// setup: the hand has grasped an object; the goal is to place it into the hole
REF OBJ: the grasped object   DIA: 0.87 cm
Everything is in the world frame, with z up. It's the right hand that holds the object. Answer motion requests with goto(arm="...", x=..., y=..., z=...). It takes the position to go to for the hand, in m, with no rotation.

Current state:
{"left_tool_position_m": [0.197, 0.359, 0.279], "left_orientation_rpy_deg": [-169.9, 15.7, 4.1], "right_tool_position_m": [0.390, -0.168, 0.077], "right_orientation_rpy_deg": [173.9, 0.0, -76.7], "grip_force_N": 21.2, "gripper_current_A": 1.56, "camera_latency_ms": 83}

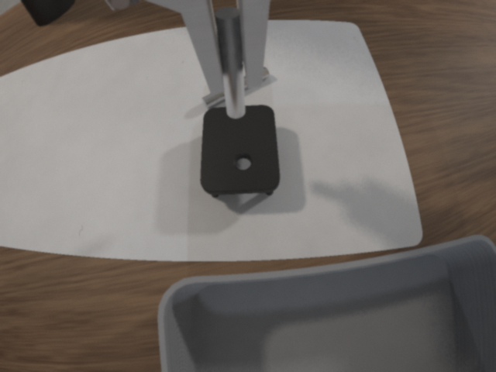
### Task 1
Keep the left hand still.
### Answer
goto(arm="left", x=0.197, y=0.359, z=0.279)
